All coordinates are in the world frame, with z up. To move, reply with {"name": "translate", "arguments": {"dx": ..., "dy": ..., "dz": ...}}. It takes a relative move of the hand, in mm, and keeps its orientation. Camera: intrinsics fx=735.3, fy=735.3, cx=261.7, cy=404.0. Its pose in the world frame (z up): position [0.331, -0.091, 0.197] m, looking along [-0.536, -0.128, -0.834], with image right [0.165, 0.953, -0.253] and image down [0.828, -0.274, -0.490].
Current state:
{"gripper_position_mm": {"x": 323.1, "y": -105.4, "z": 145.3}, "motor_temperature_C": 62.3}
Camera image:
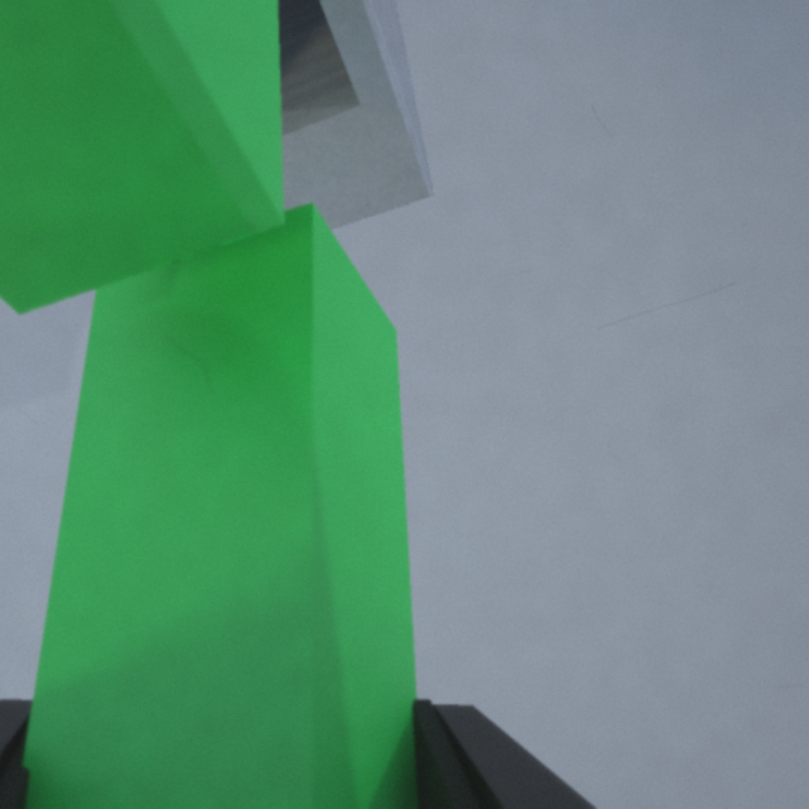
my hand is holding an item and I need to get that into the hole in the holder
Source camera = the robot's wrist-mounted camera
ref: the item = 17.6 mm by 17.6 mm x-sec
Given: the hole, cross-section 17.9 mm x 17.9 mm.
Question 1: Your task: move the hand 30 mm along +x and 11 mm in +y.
{"name": "translate", "arguments": {"dx": 30.0, "dy": 11.0, "dz": 0.0}}
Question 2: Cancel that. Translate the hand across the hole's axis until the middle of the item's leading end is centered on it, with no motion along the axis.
{"name": "translate", "arguments": {"dx": -0.2, "dy": -0.5, "dz": 2.0}}
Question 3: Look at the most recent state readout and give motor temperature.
62.3 C
